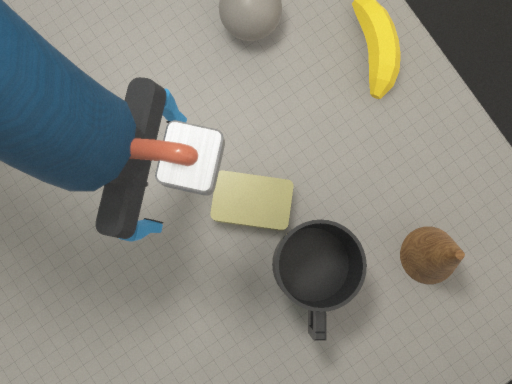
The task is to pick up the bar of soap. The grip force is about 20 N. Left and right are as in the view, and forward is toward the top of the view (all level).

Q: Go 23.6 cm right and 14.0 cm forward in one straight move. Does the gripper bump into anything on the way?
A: No.
